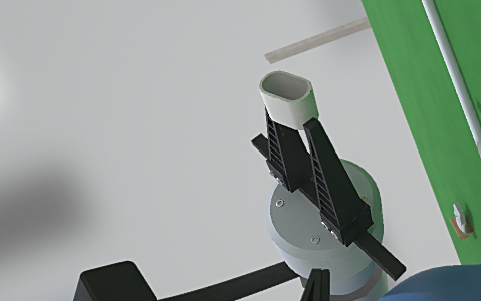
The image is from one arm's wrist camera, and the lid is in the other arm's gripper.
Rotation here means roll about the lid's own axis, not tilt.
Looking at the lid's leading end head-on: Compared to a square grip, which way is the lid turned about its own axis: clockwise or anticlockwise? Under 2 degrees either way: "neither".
Anticlockwise

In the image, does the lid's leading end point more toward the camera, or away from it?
Toward
